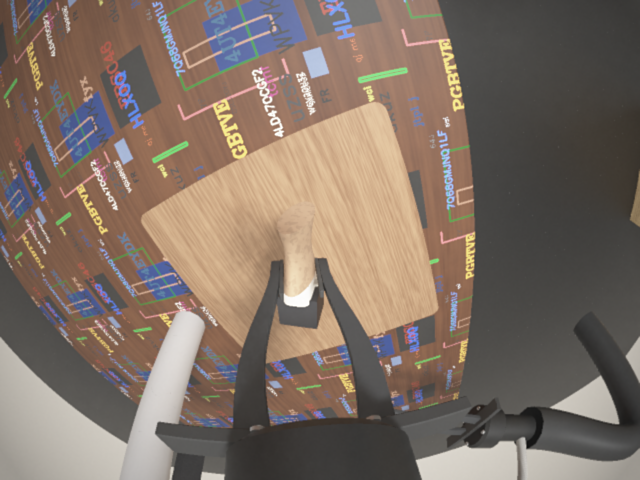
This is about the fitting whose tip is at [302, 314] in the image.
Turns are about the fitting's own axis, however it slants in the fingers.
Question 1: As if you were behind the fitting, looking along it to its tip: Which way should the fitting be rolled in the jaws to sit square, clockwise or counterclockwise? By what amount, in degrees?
16.6 degrees counterclockwise
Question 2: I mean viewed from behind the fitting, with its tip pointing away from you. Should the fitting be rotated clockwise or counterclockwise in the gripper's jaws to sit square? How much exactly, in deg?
16.6 degrees counterclockwise
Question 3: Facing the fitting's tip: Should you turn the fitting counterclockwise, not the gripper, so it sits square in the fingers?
no
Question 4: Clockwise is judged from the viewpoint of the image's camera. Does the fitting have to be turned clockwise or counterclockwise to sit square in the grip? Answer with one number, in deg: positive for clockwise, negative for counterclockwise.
-16.6
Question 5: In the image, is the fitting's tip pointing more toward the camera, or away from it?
away
